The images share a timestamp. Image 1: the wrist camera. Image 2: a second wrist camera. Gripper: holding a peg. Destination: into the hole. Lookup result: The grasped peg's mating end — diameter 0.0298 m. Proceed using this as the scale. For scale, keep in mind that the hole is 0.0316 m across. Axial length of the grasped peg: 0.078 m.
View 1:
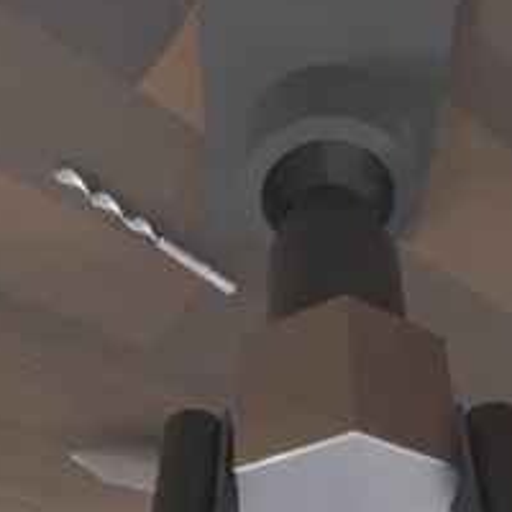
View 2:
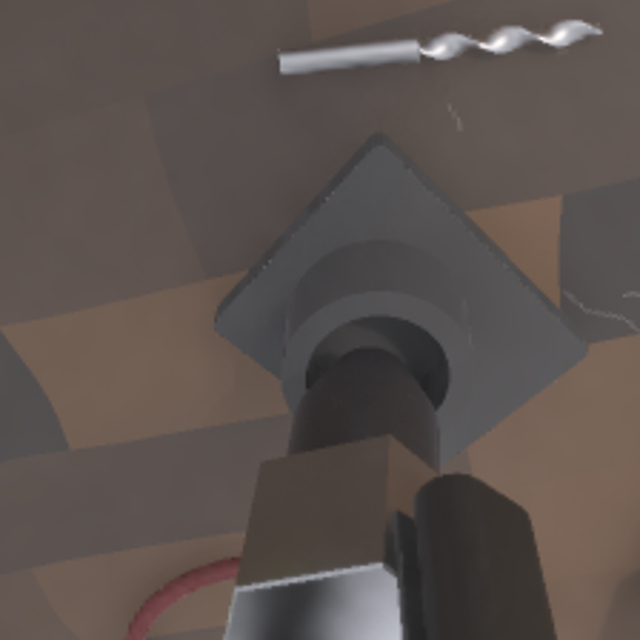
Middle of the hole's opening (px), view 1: (328, 200)
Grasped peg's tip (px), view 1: (329, 214)
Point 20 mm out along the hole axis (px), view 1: (329, 255)
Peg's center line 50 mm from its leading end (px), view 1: (338, 381)
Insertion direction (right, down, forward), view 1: [0.00, -0.79, 0.62]
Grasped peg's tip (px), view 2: (369, 383)
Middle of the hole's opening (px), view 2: (377, 380)
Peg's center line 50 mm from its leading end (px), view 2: (356, 540)
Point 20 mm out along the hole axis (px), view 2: (378, 437)
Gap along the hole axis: 3 mm
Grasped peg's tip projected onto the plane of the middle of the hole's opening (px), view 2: (369, 376)
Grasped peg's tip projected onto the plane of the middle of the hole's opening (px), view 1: (329, 207)
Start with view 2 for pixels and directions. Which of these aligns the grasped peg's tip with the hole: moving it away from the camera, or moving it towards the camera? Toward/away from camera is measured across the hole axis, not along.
Away
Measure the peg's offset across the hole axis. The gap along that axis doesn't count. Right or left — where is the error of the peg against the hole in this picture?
Left
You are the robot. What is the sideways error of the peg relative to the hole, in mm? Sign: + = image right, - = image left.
-2 mm
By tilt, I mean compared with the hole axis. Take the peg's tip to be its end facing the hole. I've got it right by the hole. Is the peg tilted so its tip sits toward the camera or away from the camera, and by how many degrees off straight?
Tip away from the camera, 1.6°
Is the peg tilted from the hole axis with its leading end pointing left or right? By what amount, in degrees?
Right, 3.1°
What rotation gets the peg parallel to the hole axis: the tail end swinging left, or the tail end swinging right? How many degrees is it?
Right, 3.1°
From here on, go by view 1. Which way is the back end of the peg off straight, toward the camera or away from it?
Away from the camera, by 3.4°.
